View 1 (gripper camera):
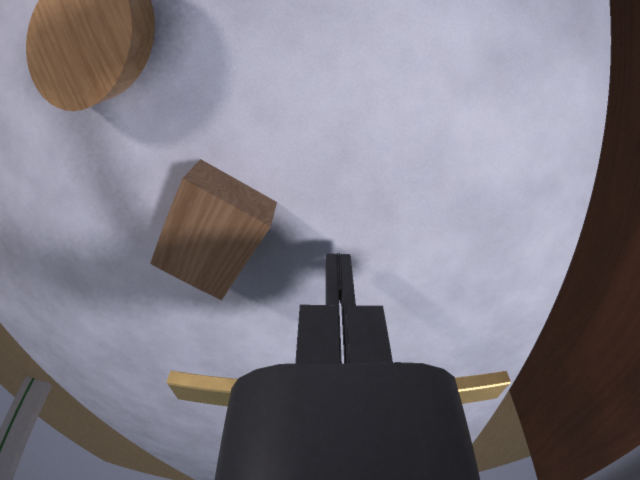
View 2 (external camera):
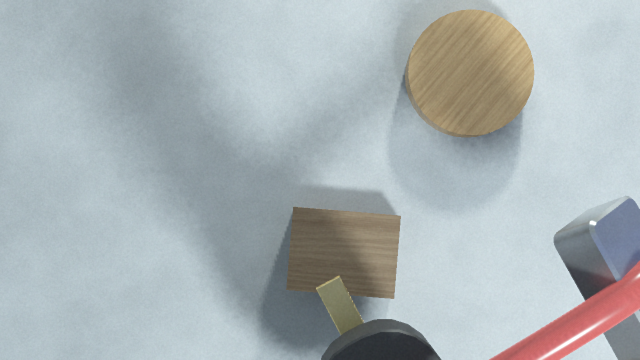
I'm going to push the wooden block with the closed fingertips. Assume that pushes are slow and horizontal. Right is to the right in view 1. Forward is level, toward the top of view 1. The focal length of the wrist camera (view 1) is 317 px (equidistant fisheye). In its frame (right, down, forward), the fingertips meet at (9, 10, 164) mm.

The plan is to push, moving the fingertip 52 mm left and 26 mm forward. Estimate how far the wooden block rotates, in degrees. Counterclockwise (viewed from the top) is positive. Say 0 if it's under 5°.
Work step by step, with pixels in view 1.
The push goes from (337, 259) to (230, 215).
In view 1, it goes mostly left.
The center of mass is at (209, 233).
The push's line passes above the center of mass.
Pushing left, above the center of mass, turns it counterclockwise.
Answer: 29
